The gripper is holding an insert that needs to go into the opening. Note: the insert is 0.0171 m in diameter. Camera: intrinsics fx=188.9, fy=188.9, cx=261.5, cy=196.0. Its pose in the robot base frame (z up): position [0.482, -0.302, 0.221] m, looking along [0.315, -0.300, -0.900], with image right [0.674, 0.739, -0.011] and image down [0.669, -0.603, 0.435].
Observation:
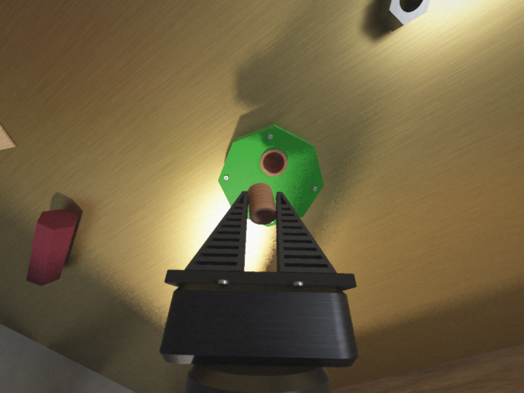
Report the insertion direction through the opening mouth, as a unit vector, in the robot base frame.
[0.00, 0.00, -1.00]
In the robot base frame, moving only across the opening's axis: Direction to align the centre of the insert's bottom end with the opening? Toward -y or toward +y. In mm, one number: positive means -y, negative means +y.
-14.8
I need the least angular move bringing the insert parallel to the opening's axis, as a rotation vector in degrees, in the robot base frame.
[-7, -18, 0]
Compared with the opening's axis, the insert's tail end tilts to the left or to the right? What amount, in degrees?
right, 6°
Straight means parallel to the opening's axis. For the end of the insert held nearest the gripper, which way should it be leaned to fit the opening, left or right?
left
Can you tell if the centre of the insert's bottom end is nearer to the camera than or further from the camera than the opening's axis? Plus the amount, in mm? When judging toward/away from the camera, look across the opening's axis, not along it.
further, 9.1 mm
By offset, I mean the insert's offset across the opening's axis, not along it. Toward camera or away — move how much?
9.1 mm toward the camera.
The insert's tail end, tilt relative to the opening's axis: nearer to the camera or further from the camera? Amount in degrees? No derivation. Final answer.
further, 19°
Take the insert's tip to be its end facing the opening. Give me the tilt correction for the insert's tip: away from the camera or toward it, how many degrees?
Away from the camera, 19°
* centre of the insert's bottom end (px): x=259, y=192
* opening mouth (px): x=273, y=163
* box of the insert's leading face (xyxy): [247, 182, 272, 201]
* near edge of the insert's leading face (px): x=259, y=182
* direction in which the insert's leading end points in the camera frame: [-0.12, -0.69, 0.71]
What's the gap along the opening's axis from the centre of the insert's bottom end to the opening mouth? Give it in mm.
Hard to tell from this far: about 32 to 50 mm. A closer look would help.
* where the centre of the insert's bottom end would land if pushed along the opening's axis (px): x=260, y=173
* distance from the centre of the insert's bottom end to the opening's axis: 14.8 mm
